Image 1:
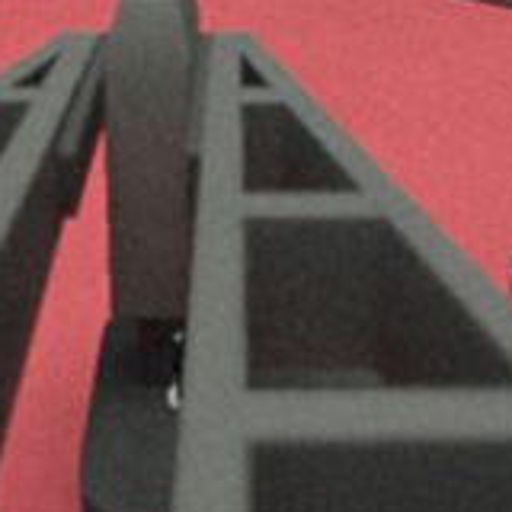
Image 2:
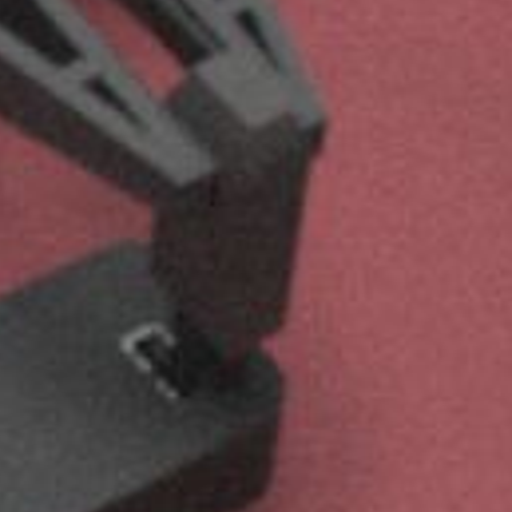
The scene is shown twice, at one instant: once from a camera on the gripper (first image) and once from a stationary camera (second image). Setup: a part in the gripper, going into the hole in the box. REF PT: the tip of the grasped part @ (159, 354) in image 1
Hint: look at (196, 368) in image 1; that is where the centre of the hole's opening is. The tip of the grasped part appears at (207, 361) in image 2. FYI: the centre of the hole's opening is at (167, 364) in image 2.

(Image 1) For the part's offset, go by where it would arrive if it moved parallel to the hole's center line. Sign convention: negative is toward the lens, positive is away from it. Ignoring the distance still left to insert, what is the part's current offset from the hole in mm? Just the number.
3
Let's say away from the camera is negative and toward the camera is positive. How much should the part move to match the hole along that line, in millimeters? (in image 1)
+3 mm
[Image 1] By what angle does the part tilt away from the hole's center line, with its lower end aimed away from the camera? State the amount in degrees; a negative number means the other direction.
0
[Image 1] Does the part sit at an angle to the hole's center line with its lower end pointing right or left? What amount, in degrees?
0 degrees
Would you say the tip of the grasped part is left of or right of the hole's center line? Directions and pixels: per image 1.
left
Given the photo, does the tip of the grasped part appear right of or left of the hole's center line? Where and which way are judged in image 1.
left
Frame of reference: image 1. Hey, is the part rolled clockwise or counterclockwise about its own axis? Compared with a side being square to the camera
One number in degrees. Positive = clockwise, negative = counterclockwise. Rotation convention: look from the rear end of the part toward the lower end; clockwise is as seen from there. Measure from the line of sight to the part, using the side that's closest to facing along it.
5
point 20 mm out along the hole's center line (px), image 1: (196, 227)
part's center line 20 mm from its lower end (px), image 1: (157, 215)
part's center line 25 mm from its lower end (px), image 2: (224, 231)
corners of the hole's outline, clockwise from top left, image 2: (125, 343), (155, 327), (210, 387), (179, 402)
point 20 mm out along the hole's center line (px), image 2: (179, 261)
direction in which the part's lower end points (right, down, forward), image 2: [0.00, 0.56, 0.83]
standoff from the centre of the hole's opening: 0 mm
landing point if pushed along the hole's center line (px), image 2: (207, 362)
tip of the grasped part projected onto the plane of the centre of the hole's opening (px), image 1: (159, 355)
